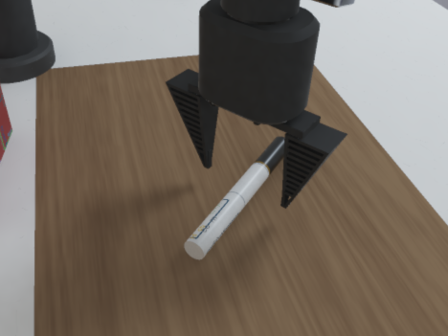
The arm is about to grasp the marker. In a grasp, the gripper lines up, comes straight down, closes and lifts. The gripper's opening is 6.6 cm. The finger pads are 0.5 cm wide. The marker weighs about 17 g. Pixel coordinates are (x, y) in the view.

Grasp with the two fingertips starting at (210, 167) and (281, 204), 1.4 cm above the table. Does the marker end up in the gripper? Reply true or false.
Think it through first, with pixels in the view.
Way in: clear.
The fingers overlap it by 0.2 cm from their tips.
They meet a corner or a slope.
That's too steep for friction to hold.
Answer: false
